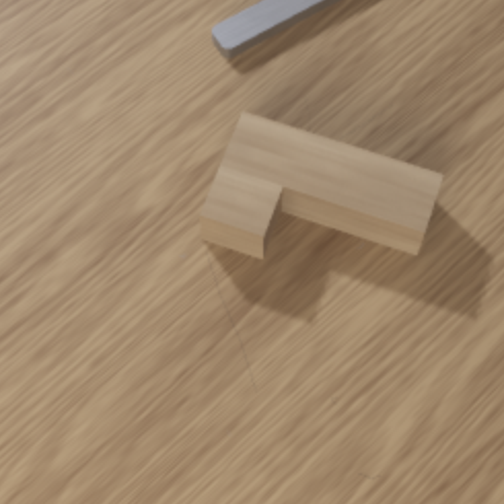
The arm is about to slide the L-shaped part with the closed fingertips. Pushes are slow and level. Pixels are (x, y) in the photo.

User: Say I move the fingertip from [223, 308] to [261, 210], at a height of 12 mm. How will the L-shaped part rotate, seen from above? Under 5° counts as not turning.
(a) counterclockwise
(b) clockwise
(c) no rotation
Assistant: b
